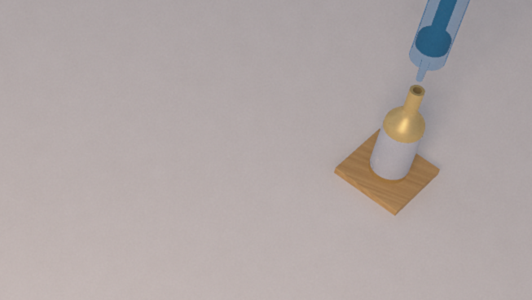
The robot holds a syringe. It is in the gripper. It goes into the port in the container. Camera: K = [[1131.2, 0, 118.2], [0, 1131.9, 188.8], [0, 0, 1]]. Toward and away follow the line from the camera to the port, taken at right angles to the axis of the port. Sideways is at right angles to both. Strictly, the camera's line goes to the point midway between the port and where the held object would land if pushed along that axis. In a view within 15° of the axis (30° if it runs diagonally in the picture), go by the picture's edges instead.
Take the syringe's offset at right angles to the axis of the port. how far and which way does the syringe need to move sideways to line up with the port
1 mm right
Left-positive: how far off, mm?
1 mm
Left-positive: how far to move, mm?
-1 mm
